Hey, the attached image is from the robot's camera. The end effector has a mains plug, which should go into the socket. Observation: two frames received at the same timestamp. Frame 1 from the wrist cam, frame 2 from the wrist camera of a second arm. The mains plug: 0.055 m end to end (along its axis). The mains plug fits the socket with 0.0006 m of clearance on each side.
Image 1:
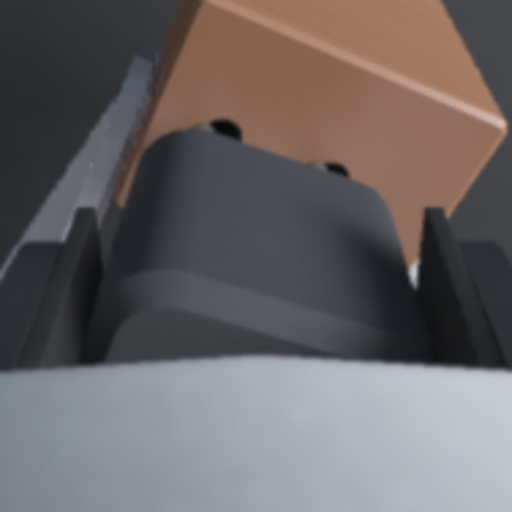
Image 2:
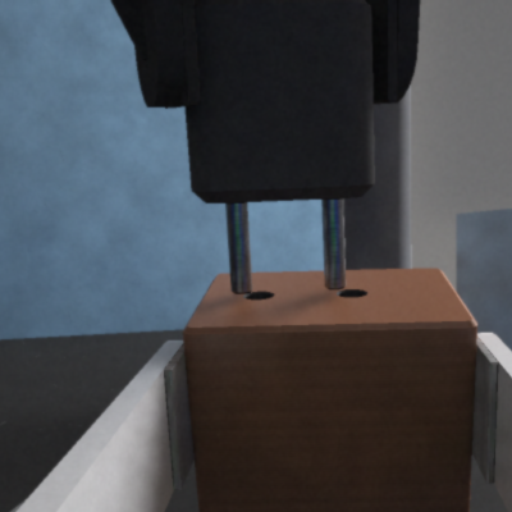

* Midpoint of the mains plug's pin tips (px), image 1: (258,153)
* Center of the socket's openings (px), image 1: (277,157)
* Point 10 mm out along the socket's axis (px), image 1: (277,191)
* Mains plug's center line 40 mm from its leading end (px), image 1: (260,307)
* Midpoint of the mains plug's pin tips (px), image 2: (288,290)
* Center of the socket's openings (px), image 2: (305,294)
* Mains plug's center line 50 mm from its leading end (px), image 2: (276,29)
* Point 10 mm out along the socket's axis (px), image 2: (303,246)
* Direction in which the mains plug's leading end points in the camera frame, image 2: [0.04, 0.98, 0.22]
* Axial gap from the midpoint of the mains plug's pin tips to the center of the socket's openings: 1 mm
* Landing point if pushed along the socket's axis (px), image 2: (289,295)
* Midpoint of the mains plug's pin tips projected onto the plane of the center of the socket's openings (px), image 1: (258,150)

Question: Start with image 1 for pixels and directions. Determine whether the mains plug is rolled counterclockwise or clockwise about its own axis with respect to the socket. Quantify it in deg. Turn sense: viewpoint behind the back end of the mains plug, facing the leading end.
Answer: Counterclockwise, 3°

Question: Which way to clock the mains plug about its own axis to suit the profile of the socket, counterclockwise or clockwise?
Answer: Clockwise

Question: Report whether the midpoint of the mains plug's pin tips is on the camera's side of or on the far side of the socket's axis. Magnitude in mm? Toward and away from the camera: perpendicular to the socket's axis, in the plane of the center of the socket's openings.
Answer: Camera's side, 1 mm

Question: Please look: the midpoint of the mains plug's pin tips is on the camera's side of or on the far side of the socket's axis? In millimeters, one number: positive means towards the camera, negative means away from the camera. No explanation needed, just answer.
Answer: 1

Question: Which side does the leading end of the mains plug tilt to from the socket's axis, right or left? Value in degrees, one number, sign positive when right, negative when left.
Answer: -1

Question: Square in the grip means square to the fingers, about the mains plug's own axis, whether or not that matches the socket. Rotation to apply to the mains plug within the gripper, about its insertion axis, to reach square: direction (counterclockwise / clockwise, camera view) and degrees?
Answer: counterclockwise, 21°

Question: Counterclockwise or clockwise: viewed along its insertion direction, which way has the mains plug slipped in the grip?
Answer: It has slipped clockwise in the grip.

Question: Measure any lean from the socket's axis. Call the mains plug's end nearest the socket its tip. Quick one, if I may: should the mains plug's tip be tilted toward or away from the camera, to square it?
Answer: Toward
